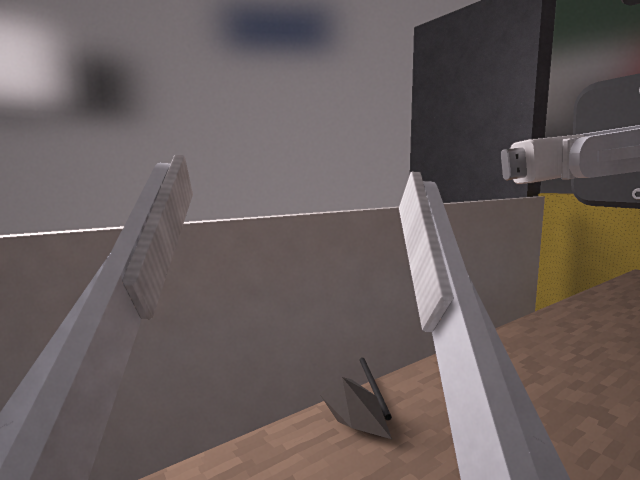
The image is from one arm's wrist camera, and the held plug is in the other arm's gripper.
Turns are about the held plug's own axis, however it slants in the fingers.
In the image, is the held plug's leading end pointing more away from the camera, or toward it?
Toward
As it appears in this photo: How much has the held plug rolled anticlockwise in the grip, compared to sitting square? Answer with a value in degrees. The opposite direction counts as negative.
+6
